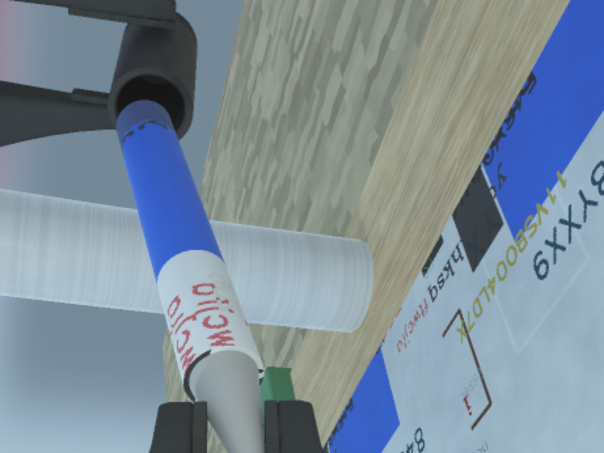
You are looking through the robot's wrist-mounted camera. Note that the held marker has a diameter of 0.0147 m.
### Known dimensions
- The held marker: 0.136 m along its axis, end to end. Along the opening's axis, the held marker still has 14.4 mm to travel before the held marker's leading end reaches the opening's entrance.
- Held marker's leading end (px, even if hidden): [143, 125]
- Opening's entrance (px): [150, 109]
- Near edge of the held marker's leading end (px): [146, 102]
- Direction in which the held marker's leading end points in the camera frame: [-0.22, -0.65, 0.73]
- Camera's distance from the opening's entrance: 25.7 cm
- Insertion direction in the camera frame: [-0.02, -0.67, 0.74]
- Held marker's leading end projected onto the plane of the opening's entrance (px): [147, 102]
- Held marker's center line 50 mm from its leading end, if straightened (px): [127, 224]
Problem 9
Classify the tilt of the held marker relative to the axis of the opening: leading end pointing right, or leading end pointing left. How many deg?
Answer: Left, 11.4°
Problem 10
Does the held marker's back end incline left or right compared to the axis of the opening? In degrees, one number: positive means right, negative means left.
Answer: 11.4
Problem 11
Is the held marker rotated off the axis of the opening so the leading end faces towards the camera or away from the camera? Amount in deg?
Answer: Away, 3.1°
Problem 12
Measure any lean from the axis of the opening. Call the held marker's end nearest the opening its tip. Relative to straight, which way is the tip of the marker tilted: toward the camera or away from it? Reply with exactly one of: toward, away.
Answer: away
